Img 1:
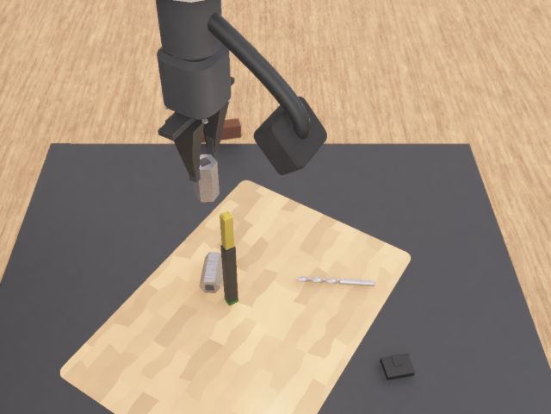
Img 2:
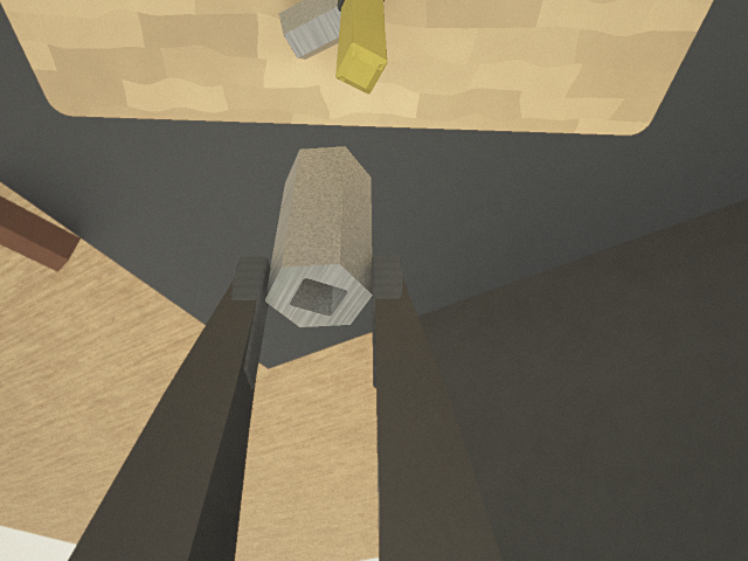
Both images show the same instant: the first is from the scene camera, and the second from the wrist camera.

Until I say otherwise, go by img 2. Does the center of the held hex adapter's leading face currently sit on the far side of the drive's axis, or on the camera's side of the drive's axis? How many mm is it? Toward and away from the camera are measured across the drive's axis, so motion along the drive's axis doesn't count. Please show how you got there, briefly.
Img 2: leading end at (327, 179), drive at (361, 73)
Img 1: leading end at (207, 194), drive at (226, 214)
Let g be the gap along the axis, d the offset away from img 2's camera, and s the offset to the right in img 2
s ≈ -6.9 mm
In img 2 it looks 26.5 mm out along the axis: 0.43 g + 0.9 d + 0.06 s = 26.5
In img 1 it looks 20.0 mm out along the axis: 0.68 g + 0.48 d - 0.55 s = 20.0
Solving: g = 4.1 mm, d = 27.9 mm
=> far side, 27.9 mm

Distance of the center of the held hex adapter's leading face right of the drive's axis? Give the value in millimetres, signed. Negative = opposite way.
-6.9

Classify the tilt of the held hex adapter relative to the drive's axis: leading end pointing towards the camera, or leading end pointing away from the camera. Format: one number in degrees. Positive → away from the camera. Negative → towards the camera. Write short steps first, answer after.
Leading end at (327, 179)
30 mm back along its center line: (321, 259)
If it were straight, that would be at (321, 259)
The difference has a component of 0.0 px away from the camera
At about 3.03 px/mm, that's 0.0 / 3.03 = 0.0 mm
Its tail end leans asin(0.0 / 30) = 0° that way
=> 0

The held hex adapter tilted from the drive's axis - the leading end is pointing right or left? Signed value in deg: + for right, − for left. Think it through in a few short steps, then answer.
Leading end at (327, 179)
30 mm back along its center line: (321, 259)
If it were straight, that would be at (321, 259)
The difference has a component of 0.0 px left
At about 4.39 px/mm, that's 0.0 / 4.39 = 0.0 mm
Its tail end leans asin(0.0 / 30) = 0° that way
=> 0

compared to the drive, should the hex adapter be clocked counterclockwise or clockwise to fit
clockwise

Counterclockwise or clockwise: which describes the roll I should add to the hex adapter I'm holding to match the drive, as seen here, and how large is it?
Clockwise, 2°.
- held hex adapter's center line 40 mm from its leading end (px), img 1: (204, 163)
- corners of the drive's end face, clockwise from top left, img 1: (220, 213), (227, 210), (231, 215), (224, 218)
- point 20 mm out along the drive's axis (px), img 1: (225, 199)
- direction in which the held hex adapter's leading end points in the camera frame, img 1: [-0.02, 0.69, 0.72]
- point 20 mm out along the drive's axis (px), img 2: (360, 118)
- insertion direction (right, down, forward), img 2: [-0.01, -0.75, 0.66]
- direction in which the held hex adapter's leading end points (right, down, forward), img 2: [-0.01, -0.75, 0.66]
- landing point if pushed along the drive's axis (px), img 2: (328, 170)
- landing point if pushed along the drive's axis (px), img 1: (207, 197)
